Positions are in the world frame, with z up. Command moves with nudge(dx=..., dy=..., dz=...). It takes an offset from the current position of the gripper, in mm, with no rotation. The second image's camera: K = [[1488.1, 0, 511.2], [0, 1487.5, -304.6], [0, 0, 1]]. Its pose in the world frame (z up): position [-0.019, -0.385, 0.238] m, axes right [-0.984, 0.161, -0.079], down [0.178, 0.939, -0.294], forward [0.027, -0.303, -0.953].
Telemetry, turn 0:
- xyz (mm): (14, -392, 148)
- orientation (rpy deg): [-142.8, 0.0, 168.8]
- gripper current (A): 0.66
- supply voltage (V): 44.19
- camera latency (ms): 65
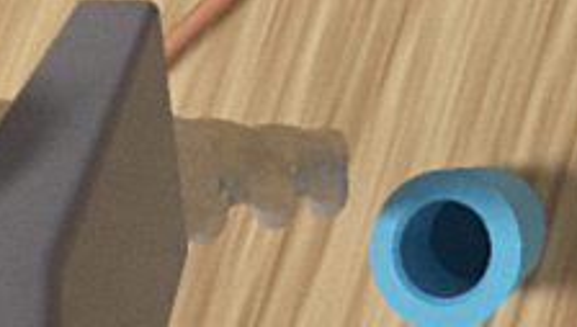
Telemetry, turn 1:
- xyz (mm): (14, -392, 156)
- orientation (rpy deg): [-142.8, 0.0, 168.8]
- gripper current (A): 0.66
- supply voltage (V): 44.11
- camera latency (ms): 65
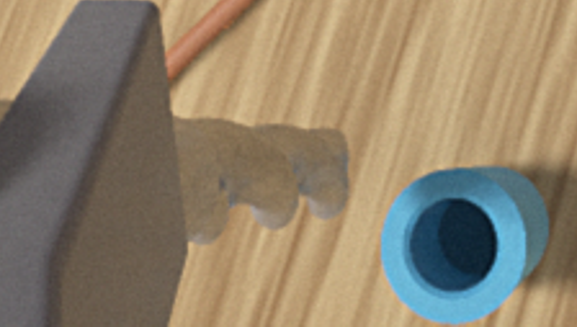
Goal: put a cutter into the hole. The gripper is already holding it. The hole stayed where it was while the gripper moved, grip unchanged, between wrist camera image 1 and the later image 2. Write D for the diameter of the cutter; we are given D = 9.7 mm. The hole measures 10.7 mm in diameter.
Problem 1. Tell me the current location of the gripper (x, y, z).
(14, -392, 156)

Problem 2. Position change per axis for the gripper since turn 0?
(0, 0, 8)
